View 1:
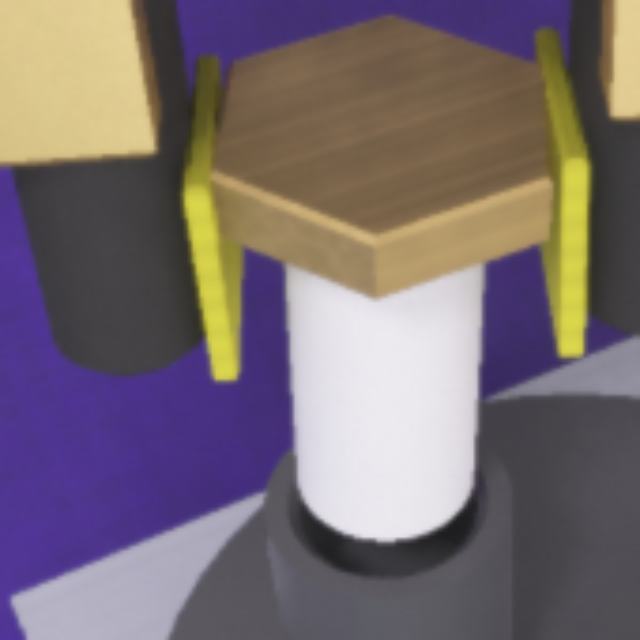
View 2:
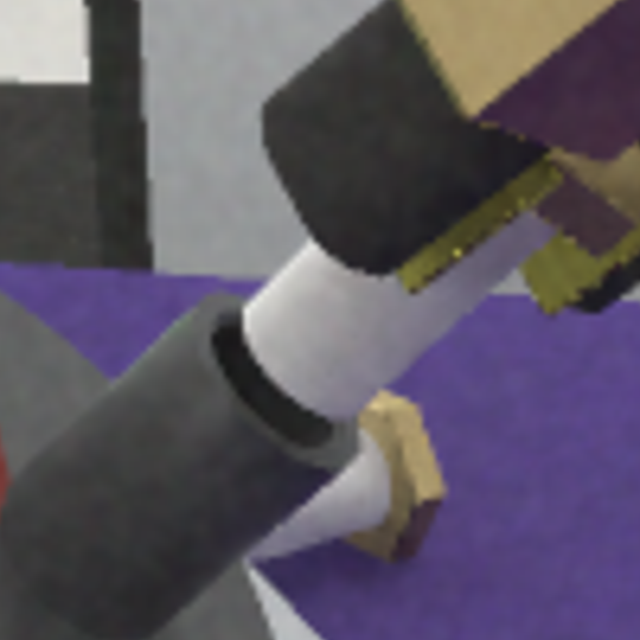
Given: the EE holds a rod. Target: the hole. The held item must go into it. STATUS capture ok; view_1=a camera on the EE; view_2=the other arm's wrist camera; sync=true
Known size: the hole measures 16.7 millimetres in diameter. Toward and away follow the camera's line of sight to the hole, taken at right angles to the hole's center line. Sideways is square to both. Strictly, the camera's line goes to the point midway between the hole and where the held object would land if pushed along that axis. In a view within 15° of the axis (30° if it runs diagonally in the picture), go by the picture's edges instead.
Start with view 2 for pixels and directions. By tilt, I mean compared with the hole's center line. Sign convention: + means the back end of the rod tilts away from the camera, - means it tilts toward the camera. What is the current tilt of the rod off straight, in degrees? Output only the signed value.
-3
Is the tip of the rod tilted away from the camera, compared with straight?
Yes
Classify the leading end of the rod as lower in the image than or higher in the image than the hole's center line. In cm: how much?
0.00 cm
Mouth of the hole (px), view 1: (387,499)
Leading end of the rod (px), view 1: (385,472)
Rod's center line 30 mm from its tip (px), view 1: (384,214)
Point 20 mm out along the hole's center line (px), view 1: (374,343)
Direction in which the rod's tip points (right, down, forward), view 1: [0.02, 0.68, 0.74]
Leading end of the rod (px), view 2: (304,357)
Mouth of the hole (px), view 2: (279,379)
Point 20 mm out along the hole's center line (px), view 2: (412,259)
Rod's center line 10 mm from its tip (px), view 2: (367,297)
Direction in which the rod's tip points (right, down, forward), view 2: [-0.70, 0.60, 0.38]
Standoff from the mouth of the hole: 0.38 cm
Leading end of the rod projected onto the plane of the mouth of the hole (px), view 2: (279,379)
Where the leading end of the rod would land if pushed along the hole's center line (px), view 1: (387,499)
